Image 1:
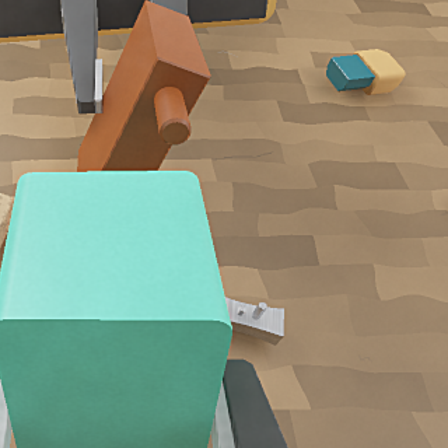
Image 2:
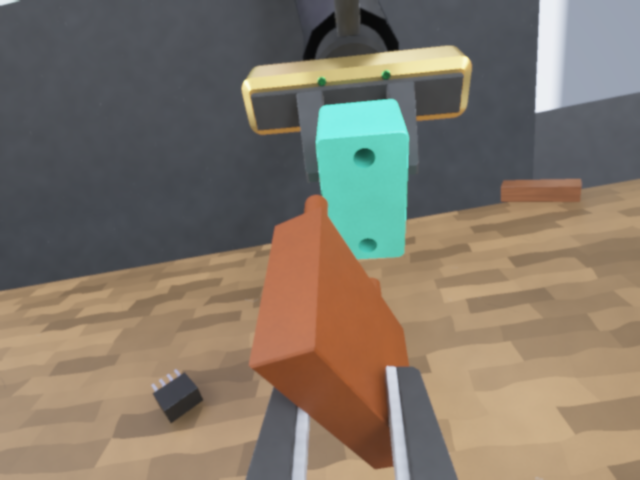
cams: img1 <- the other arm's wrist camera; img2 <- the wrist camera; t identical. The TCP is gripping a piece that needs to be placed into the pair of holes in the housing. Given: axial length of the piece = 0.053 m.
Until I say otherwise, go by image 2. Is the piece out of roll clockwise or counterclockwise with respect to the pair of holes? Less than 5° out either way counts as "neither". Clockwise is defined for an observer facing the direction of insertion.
counterclockwise

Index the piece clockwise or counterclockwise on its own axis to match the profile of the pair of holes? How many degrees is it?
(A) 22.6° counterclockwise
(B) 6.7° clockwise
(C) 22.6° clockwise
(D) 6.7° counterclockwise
C

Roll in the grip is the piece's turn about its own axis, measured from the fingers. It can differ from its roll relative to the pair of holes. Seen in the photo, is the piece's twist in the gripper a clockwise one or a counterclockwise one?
It's a counterclockwise twist.

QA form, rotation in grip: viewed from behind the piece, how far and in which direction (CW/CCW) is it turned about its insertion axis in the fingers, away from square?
25.4° CCW

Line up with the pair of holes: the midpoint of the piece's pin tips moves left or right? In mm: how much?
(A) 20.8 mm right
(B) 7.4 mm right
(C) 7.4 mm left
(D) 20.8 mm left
B

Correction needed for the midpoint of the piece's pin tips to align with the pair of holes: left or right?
right

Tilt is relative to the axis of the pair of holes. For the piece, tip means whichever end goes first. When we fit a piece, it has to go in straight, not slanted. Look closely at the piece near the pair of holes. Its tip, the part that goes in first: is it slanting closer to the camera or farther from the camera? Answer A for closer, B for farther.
A

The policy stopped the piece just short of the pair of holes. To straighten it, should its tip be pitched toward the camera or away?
Its tip should be pitched away from the camera.
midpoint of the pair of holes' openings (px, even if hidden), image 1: [105, 280]
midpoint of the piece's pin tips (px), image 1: [138, 199]
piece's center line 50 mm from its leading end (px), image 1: [129, 93]
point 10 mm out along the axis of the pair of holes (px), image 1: [105, 242]
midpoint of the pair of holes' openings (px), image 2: [366, 205]
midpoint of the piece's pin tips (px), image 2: [345, 246]
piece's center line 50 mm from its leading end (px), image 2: [350, 408]
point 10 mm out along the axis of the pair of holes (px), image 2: [367, 222]
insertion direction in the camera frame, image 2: [0.04, -0.63, 0.78]
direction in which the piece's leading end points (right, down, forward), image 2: [0.03, -0.66, 0.75]
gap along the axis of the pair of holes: 22.5 mm
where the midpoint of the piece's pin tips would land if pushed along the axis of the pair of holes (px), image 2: [345, 205]
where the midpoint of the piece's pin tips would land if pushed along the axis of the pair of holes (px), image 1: [145, 278]
